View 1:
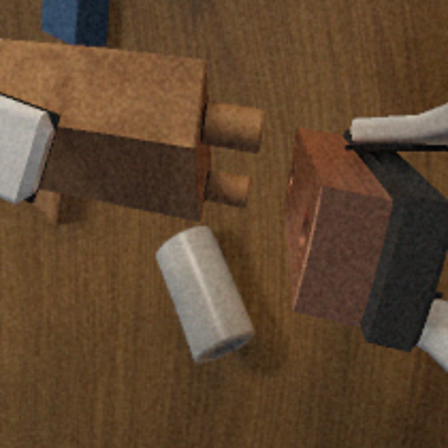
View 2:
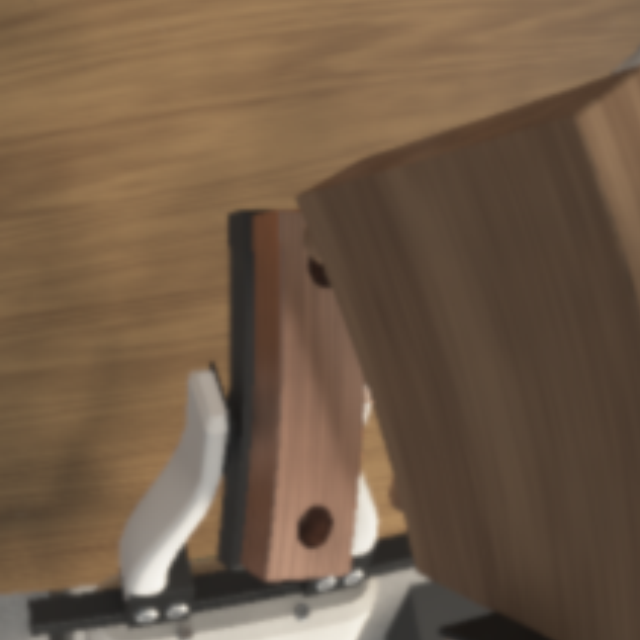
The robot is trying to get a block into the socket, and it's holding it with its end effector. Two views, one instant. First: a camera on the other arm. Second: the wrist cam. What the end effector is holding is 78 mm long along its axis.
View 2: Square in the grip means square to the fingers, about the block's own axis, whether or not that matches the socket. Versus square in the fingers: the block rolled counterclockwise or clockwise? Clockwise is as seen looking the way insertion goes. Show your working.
Across its leading end, its midline runs from (311, 219) to (407, 507)
Square in the fingers, that would run from (364, 206) to (355, 525)
So it's rolled about 25° counterclockwise
Final answer: counterclockwise
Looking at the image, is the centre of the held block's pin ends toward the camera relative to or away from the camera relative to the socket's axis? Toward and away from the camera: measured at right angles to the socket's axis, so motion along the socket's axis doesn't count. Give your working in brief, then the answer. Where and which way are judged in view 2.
View 2: leading end at (367, 367), socket at (324, 397)
View 1: leading end at (254, 167), socket at (297, 198)
Let g be the gap along the axis, d the offset away from view 2's camera, and s the offset downward in view 2
s ≈ -6.4 mm
In view 2 it looks 7.1 mm out along the axis: 0.5 g + 0.86 d + 0.03 s = 7.1
In view 1 it looks 10.6 mm out along the axis: 1.0 g - 0.03 d - 0.09 s = 10.6
Solving: g = 10.1 mm, d = 2.6 mm
Final answer: away
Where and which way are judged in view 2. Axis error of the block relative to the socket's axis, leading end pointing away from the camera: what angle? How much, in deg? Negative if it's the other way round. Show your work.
Leading end at (367, 367)
50 mm back along its center line: (547, 388)
If it were straight, that would be at (547, 388)
The difference has a component of 0.0 px away from the camera
At about 4.84 px/mm, that's 0.0 / 4.84 = 0.0 mm
Its rear end leans asin(0.0 / 50) = 0° that way
Final answer: 0
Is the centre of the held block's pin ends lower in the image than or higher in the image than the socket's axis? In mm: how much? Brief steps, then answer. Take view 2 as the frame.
Leading end at (367, 367), socket at (324, 397)
Gap along the axis ≈ 10.2 mm
Pushed straight in, it lands at (340, 364)
Its miss has a component of 35.1 px up in the image
Scale that way ≈ 5.51 px/mm
Offset = 35.1 / 5.51 = 6.4 mm
Final answer: higher, 6.4 mm
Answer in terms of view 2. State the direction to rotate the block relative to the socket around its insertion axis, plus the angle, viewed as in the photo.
clockwise, 25°
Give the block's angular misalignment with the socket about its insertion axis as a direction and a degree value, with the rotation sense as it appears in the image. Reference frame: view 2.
anticlockwise 25 deg
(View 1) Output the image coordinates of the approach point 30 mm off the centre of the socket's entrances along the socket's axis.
(162, 172)
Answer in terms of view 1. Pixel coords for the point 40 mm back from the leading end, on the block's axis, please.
(83, 137)
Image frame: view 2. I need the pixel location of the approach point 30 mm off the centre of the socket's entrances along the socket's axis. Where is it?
(410, 414)
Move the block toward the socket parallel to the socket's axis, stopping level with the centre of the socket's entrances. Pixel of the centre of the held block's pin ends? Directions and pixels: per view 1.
(298, 176)
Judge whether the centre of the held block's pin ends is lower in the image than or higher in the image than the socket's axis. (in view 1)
higher
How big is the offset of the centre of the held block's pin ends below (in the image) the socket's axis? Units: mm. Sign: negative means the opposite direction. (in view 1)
-4.4
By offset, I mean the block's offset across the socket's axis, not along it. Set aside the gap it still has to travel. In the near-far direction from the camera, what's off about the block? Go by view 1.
It's too far from the camera.
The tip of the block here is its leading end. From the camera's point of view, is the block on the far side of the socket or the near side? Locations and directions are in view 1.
The far side
